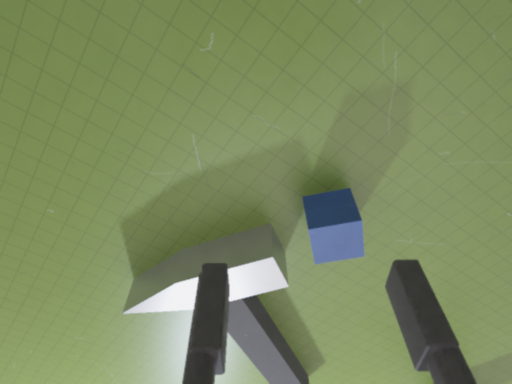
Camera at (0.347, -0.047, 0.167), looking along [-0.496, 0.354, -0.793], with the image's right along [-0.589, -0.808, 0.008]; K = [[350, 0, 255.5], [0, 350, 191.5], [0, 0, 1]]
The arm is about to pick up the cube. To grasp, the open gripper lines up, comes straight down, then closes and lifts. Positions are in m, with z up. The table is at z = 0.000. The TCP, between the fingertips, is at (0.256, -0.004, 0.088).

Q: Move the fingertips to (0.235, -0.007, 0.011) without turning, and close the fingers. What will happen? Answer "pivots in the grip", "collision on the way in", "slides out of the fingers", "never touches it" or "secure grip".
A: never touches it
